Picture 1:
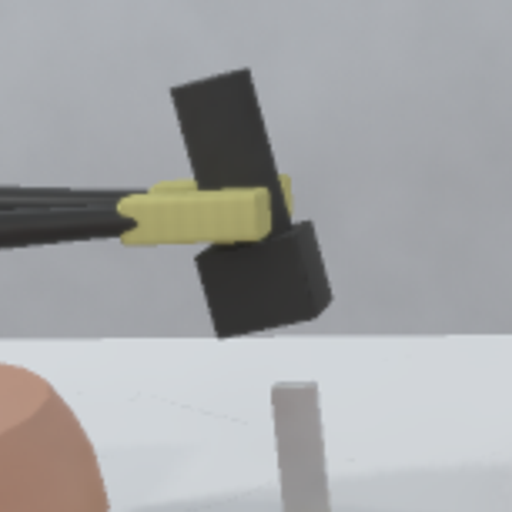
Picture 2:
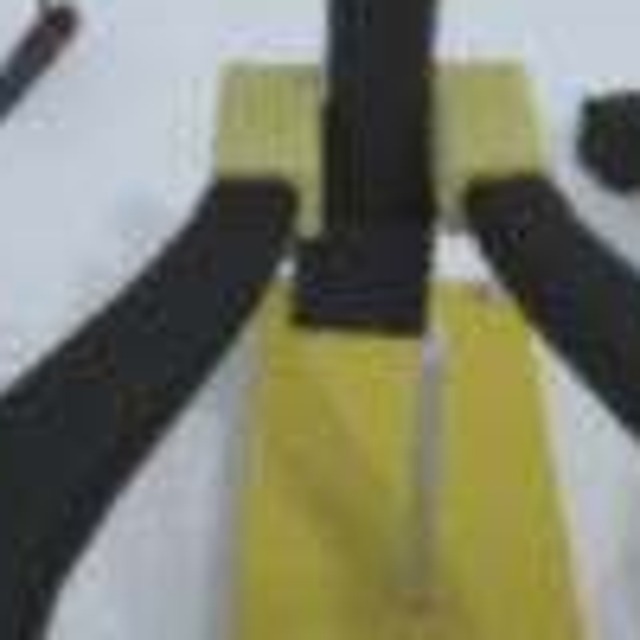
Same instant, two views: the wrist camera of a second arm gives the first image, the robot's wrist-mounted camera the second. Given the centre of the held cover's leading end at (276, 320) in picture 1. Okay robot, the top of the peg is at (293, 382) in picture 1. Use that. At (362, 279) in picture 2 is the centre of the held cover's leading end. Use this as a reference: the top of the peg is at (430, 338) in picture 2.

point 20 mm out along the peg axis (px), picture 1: (280, 253)
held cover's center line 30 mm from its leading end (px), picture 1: (224, 134)
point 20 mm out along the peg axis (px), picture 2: (437, 155)
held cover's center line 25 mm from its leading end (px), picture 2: (379, 55)
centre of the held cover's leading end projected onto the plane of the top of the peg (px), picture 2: (360, 356)
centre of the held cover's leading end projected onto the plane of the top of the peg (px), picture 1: (281, 373)
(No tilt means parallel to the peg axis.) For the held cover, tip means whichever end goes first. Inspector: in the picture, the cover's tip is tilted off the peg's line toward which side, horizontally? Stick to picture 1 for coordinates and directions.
Right
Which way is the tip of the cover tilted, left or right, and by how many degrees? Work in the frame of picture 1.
Right, 9 degrees
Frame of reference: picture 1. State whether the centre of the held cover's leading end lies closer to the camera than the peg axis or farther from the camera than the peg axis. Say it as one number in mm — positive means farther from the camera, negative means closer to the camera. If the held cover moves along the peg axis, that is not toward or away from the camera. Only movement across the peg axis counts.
7
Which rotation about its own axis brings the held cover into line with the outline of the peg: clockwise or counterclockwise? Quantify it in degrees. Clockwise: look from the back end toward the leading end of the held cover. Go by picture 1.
counterclockwise, 3 degrees
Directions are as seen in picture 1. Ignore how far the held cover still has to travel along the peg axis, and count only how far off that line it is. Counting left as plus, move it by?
-2 mm
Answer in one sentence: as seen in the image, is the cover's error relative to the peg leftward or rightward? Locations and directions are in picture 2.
Its error is leftward.
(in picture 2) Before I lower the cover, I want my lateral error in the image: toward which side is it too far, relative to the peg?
The left.
